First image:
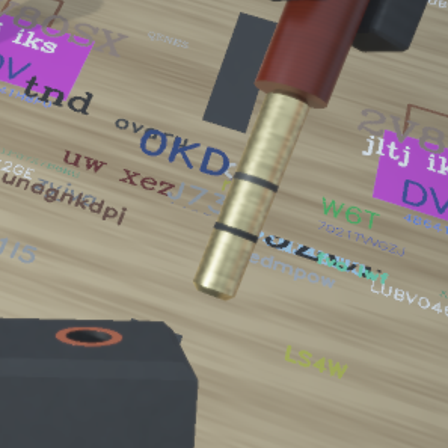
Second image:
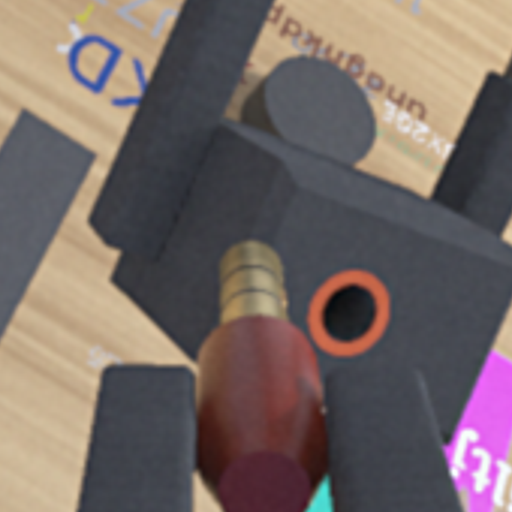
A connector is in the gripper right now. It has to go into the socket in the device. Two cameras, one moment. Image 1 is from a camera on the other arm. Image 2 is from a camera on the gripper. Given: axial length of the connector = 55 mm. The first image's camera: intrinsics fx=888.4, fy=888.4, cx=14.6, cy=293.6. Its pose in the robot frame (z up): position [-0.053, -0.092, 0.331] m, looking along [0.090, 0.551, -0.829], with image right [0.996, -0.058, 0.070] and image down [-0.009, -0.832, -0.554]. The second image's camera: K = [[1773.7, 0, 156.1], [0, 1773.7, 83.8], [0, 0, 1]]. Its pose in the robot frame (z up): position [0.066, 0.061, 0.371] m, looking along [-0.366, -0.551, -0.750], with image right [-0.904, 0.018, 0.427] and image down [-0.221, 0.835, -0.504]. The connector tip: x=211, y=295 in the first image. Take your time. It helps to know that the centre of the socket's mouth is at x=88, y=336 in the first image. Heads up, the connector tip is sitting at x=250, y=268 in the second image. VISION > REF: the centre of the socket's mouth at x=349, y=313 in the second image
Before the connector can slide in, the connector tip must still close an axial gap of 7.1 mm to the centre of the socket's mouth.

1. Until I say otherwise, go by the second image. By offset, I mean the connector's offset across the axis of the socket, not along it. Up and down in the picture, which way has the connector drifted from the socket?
Up
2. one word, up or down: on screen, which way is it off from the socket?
up
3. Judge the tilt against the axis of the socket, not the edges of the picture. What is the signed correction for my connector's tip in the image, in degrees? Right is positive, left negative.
-21°
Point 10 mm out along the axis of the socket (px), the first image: x=91, y=270
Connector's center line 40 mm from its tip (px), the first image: x=317, y=25
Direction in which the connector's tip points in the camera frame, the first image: [-0.35, 0.93, 0.10]
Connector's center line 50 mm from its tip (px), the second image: x=262, y=464
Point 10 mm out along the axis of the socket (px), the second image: x=389, y=343
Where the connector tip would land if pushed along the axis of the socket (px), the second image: x=225, y=249
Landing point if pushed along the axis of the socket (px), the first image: x=208, y=343
